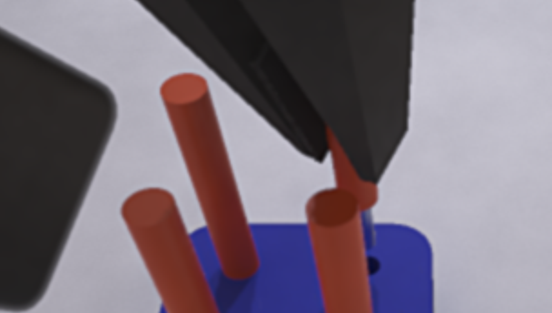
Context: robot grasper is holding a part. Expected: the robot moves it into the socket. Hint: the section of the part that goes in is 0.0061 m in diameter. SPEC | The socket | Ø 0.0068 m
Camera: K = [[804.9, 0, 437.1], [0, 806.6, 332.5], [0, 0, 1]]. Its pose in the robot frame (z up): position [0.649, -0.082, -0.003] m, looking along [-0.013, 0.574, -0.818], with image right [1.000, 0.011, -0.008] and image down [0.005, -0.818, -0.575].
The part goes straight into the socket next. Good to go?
Yes. It's lined up and straight, so guide it straight in.
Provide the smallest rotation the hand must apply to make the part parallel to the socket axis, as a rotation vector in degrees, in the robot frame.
[0, 0, 0]
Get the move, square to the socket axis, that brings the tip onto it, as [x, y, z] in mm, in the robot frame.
[0.3, 0.0, 0.0]
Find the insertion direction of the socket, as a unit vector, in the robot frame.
[0.00, 0.00, -1.00]
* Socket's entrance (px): (367, 265)
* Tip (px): (364, 242)
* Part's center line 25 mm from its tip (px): (355, 173)
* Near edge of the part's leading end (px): (365, 251)
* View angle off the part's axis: 42 degrees
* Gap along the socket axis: 9.4 mm
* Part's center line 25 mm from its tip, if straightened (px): (355, 173)
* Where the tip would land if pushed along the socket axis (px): (366, 265)
